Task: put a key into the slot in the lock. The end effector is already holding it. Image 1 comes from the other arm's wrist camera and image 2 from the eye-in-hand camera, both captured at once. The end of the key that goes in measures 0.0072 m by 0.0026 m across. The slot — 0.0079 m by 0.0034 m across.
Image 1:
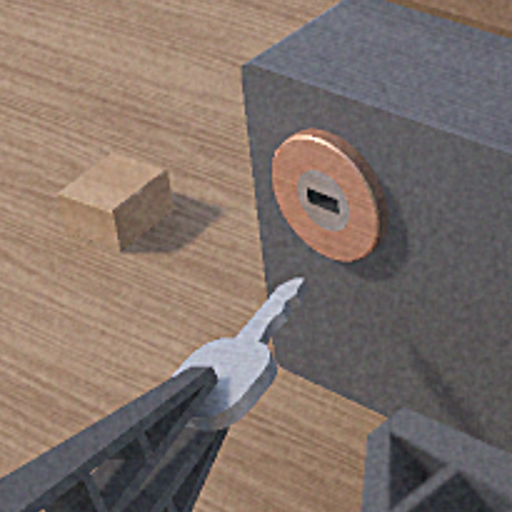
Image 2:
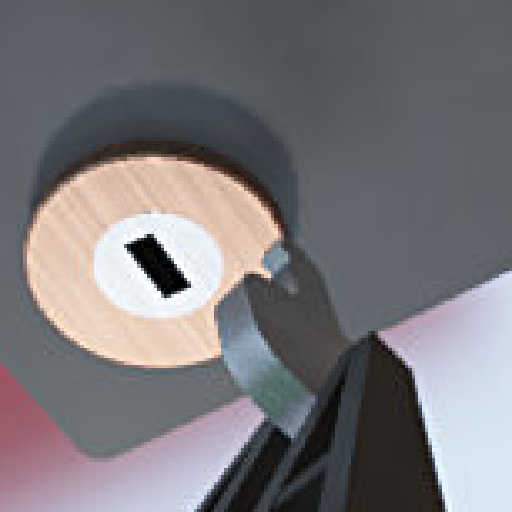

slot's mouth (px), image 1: (323, 201)
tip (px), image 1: (302, 283)
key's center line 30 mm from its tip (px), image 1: (214, 387)
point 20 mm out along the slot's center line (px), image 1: (256, 250)
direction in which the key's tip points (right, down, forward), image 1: [0.56, -0.73, 0.40]
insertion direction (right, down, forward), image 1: [0.64, -0.58, 0.51]
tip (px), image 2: (282, 248)
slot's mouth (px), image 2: (158, 266)
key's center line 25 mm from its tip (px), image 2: (318, 364)
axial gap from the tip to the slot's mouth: 8.0 mm
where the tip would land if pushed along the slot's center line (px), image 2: (282, 207)
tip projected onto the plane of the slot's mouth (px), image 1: (328, 263)

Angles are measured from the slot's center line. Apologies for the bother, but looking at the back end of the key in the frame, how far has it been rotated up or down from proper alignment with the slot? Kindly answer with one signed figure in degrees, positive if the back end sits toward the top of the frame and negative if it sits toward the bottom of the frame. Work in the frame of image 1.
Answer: -10°

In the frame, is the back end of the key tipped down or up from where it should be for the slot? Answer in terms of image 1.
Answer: down

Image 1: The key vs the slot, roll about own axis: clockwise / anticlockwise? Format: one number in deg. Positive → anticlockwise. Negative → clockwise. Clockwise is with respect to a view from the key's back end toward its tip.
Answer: 16

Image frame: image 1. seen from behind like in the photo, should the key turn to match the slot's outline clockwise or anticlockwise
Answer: clockwise

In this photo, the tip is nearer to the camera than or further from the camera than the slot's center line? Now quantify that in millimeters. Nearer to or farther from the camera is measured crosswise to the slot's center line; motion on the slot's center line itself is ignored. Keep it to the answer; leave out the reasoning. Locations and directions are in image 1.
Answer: further, 10.5 mm

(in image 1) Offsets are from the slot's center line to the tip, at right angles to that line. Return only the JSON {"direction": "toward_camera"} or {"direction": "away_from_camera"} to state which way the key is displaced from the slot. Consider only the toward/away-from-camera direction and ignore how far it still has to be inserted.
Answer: {"direction": "away_from_camera"}

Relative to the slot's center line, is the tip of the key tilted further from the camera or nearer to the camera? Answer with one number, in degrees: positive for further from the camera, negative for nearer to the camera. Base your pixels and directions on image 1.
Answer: -5

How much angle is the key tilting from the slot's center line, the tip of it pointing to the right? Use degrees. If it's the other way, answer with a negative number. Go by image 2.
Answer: -7

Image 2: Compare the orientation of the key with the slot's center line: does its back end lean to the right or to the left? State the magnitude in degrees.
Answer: right, 7°
